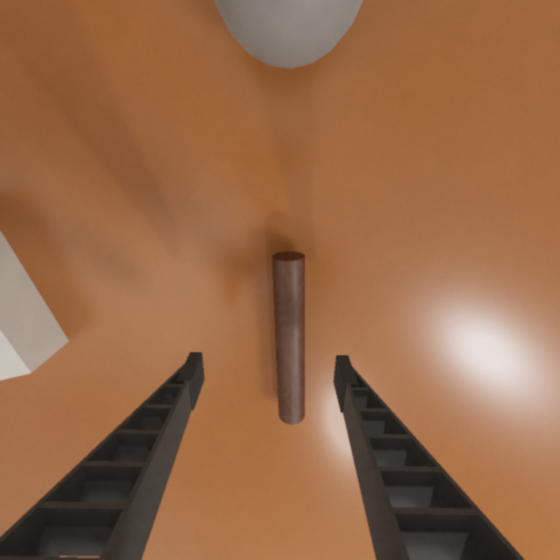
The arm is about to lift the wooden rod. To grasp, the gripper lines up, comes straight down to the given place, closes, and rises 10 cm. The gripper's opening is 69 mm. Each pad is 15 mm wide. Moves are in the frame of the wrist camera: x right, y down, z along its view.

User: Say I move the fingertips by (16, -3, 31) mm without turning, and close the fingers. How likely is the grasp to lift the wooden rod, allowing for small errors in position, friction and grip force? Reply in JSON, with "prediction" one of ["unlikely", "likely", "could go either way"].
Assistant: {"prediction": "could go either way"}
